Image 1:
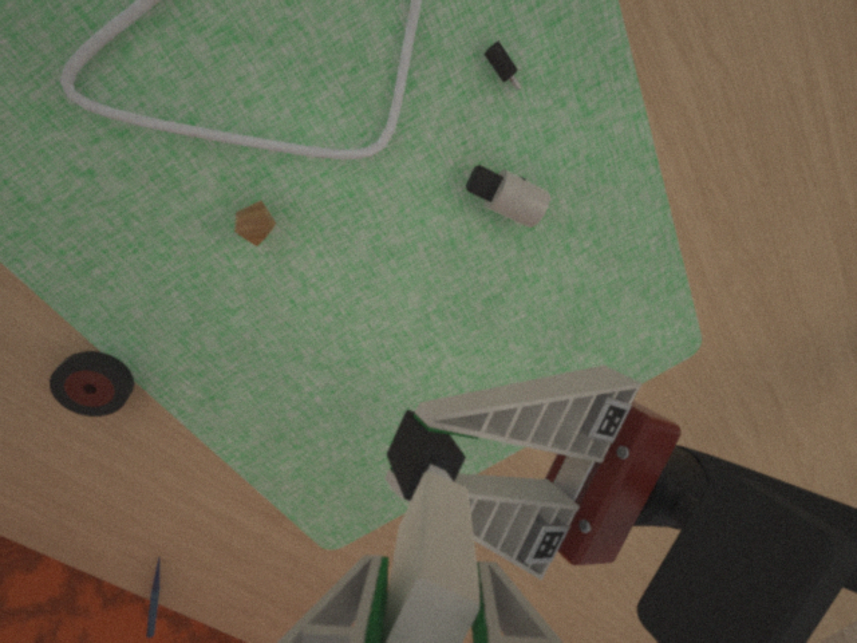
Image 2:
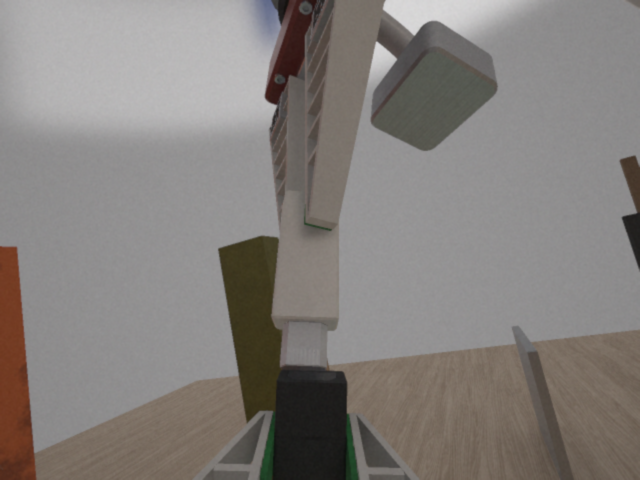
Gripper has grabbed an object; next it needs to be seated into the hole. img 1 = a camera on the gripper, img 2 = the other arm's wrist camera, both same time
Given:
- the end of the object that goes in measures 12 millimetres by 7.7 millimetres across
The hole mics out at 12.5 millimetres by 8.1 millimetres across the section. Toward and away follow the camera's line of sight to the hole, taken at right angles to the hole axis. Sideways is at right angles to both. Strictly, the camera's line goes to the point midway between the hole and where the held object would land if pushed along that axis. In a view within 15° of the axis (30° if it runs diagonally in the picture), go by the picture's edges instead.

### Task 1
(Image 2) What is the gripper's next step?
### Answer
Tilt the object's tail end 21° to the near side, pivoting on its tip. Move the object 2.4 mm right. Then guide it straight in.
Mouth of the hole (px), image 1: (435, 477)
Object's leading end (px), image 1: (434, 488)
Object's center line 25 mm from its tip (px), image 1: (432, 539)
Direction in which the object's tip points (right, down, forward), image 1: [0.03, -0.10, 0.99]
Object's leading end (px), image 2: (303, 368)
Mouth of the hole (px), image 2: (312, 375)
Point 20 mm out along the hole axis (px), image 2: (314, 297)
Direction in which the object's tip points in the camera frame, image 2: [-0.03, 0.87, -0.48]
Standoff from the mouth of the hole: 1.8 mm
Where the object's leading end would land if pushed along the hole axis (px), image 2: (303, 375)
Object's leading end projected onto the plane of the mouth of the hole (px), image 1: (432, 484)
